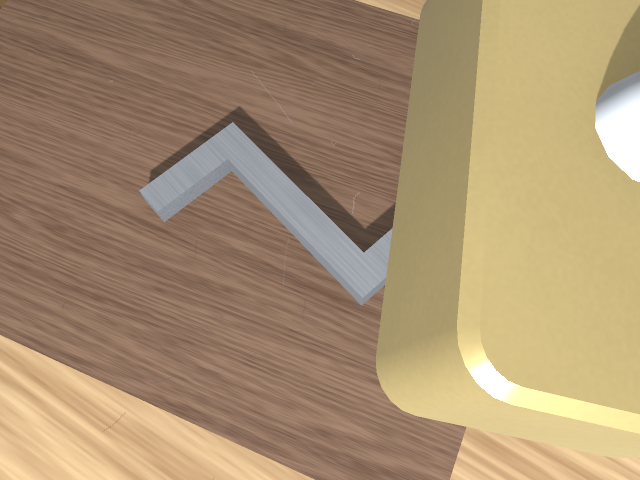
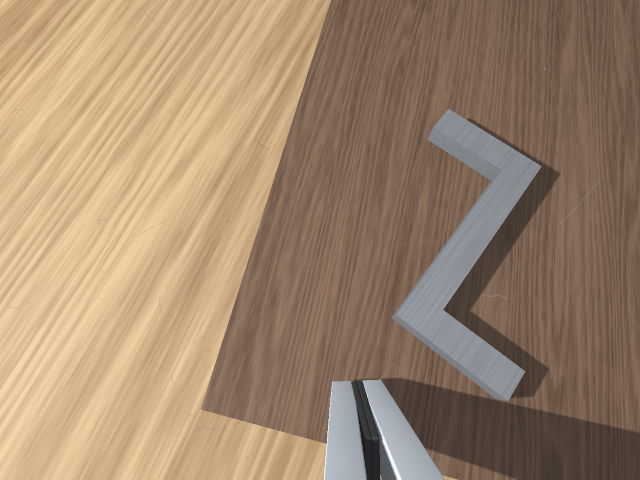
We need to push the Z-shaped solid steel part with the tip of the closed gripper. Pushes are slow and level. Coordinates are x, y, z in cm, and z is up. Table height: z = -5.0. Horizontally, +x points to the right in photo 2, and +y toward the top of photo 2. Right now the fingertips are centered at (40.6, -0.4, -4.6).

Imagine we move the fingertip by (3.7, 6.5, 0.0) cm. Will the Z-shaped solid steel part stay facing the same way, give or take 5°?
No.

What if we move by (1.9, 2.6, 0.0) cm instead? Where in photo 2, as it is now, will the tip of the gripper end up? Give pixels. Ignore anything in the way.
(395, 340)
